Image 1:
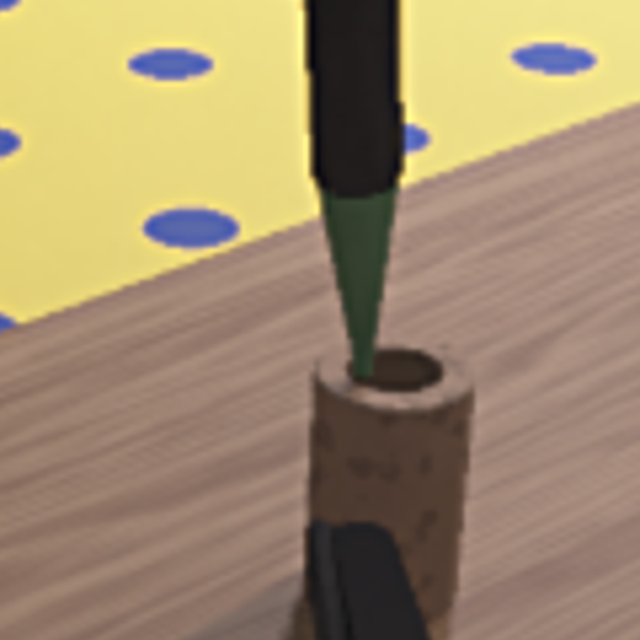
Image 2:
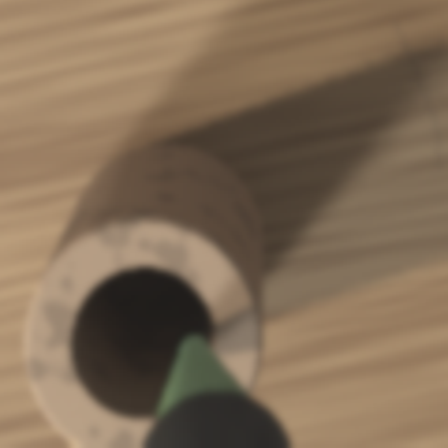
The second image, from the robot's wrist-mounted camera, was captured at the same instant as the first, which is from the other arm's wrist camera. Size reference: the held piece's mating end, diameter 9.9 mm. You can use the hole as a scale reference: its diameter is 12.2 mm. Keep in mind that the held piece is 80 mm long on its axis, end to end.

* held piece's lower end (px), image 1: (363, 374)
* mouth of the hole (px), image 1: (394, 369)
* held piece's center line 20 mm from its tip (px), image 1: (359, 225)
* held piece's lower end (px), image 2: (194, 348)
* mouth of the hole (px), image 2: (143, 342)
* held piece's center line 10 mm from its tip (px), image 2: (201, 389)
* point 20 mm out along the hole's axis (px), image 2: (124, 428)
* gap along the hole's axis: 0.2 mm
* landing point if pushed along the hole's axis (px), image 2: (194, 347)
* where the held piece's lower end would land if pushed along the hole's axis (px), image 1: (363, 376)
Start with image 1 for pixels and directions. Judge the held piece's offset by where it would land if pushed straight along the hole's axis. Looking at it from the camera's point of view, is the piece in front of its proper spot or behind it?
front
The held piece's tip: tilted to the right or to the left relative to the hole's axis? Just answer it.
right
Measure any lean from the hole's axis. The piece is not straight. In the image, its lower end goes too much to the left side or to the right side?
right
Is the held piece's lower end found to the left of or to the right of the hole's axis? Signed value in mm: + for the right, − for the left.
-3.7
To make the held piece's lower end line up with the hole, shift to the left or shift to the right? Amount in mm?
3.7 mm right
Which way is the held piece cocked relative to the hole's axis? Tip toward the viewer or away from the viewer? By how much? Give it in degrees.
3° away
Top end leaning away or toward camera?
toward
